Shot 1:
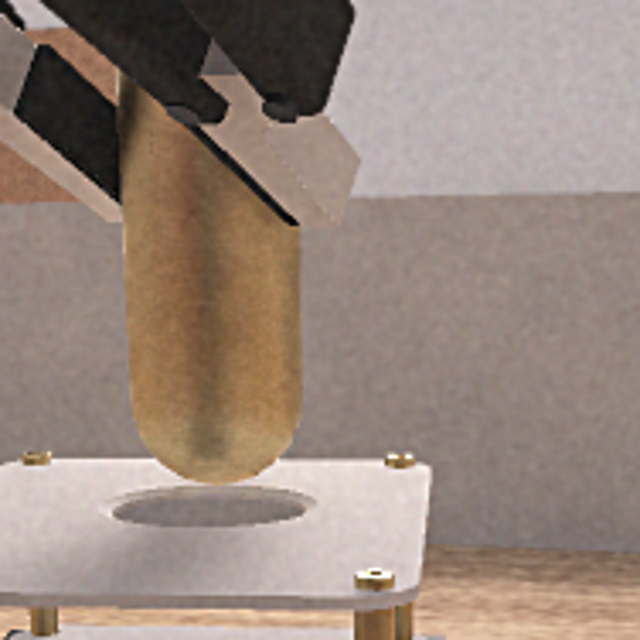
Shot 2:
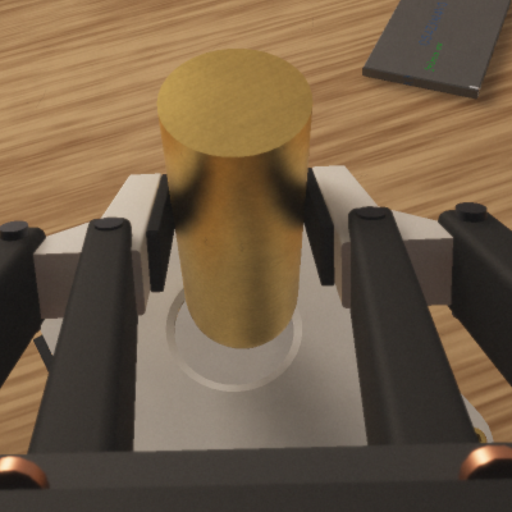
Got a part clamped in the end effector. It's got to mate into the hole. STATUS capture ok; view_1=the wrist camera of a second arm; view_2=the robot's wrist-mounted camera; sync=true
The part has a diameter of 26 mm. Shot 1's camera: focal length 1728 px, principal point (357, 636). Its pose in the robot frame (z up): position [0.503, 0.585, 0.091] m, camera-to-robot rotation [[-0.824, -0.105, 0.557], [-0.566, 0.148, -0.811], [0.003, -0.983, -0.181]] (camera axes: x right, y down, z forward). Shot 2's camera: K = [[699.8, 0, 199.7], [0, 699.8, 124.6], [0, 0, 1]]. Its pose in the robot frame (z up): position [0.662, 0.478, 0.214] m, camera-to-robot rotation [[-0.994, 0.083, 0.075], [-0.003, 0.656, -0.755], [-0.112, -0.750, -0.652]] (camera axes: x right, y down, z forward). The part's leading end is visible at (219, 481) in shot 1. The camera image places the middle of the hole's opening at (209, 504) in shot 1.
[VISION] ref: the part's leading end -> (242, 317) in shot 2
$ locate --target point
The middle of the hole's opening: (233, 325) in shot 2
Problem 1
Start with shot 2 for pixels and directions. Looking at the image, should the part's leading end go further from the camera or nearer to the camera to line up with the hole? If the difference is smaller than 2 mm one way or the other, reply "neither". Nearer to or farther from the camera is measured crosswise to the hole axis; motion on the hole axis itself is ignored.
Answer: neither
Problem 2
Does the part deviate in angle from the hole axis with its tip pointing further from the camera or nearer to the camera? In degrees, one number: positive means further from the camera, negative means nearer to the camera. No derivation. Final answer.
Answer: 1
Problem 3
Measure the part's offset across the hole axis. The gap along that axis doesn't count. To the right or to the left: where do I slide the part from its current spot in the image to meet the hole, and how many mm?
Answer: To the left, 2 mm
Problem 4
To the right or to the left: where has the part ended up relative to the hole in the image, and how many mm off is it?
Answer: To the right, 2 mm
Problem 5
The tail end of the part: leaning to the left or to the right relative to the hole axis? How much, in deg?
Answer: 0°
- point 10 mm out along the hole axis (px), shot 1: (207, 439)
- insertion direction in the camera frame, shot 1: [0.00, 0.96, 0.26]
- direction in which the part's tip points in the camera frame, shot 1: [0.01, 0.96, 0.28]
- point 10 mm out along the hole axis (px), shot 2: (232, 304)
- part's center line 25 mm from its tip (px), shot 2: (240, 260)
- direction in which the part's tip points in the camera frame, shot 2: [0.06, 0.69, 0.72]
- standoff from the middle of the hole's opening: 4 mm
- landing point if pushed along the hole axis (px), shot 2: (242, 325)
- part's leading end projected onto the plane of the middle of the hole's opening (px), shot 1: (219, 506)
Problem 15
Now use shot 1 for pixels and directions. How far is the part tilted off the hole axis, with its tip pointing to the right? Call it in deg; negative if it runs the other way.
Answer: 0
